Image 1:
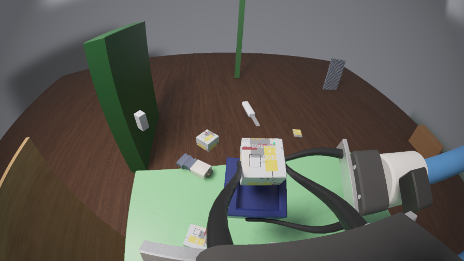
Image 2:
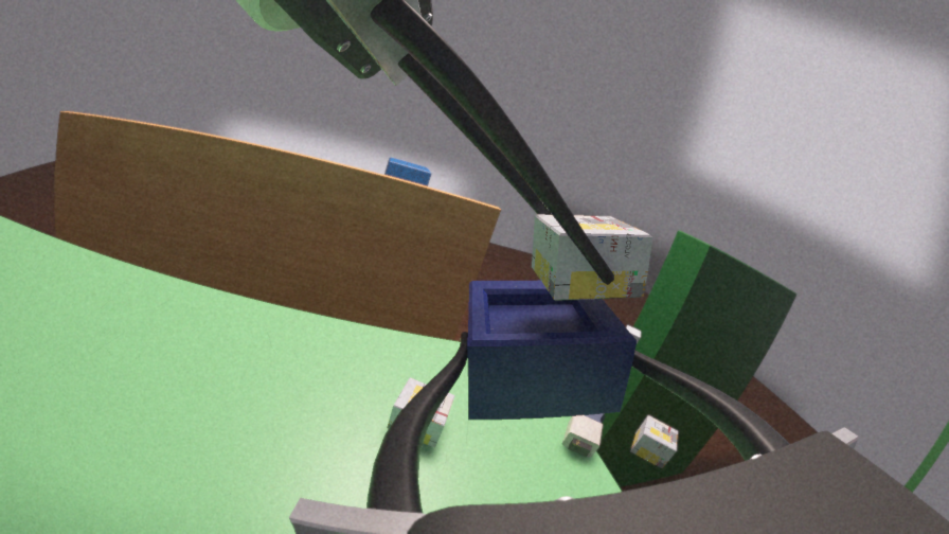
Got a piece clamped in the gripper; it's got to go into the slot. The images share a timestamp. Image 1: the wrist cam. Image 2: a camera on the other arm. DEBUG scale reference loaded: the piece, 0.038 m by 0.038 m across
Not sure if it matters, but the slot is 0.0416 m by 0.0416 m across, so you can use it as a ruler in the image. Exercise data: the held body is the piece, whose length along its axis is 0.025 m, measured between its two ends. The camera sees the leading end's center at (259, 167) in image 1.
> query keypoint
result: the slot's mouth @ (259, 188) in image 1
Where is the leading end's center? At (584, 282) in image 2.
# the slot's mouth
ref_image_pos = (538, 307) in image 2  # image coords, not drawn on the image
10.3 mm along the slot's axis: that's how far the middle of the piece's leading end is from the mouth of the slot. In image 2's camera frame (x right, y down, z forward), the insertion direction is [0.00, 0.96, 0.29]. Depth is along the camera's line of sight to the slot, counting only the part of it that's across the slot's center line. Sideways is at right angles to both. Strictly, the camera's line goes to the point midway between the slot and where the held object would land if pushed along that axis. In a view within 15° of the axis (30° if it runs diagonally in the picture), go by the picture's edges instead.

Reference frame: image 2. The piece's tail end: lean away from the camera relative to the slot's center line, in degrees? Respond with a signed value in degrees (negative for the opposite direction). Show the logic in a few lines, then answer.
Leading end at (584, 282)
20 mm back along its center line: (588, 236)
If it were straight, that would be at (588, 236)
The difference has a component of 0.1 px towards the camera
At about 0.51 px/mm, that's 0.1 / 0.51 = 0.2 mm
Its tail end leans asin(0.2 / 20) = 1° that way, so its leading end points away from the camera
Answer: -1

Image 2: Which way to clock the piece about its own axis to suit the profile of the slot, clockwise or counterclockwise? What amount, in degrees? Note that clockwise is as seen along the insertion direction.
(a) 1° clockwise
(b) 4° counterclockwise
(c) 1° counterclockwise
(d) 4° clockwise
d

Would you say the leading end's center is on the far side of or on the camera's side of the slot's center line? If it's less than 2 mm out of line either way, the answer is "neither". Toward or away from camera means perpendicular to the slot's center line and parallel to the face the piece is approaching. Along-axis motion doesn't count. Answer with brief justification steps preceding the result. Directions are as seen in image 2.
Image 2: leading end at (584, 282), slot at (538, 307)
Image 1: leading end at (259, 167), slot at (259, 188)
Let g be the gap along the axis, d the offset away from image 2's camera, and s the offset to the right in image 2
s ≈ 18.4 mm
In image 2 it looks 12.0 mm out along the axis: 0.92 g + 0.4 d - 0.03 s = 12.0
In image 1 it looks -13.0 mm across the axis (right is positive): -0.95 d - 0.32 s = -13.0
Solving: g = 10.4 mm, d = 7.5 mm
Answer: Far side

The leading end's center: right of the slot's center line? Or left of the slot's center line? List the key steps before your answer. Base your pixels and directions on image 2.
Leading end at (584, 282), slot at (538, 307)
Gap along the axis ≈ 10.3 mm
Pushed straight in, it lands at (581, 304)
Its miss has a component of 42.7 px right
Scale that way ≈ 2.32 px/mm
Offset = 42.7 / 2.32 = 18.4 mm
Answer: Right
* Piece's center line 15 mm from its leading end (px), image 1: (262, 161)
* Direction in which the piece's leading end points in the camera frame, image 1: [-0.03, 0.54, 0.84]
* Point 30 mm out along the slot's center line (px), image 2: (542, 237)
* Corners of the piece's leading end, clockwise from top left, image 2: (533, 269), (605, 268), (640, 297), (554, 300)
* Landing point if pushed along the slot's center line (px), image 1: (257, 170)

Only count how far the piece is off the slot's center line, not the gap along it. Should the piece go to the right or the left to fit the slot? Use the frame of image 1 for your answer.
It should go to the right.

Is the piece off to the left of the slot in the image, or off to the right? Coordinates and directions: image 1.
It's off to the left.
